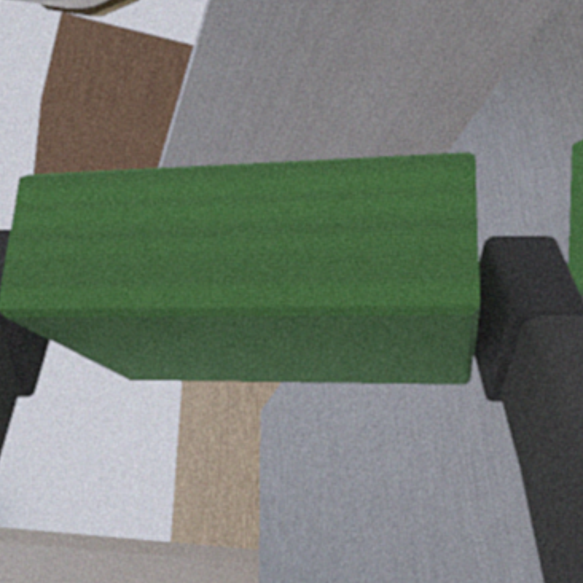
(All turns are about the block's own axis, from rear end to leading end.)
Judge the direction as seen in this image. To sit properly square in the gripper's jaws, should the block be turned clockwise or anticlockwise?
Clockwise
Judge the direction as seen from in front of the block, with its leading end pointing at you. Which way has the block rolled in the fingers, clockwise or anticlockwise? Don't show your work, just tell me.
Clockwise
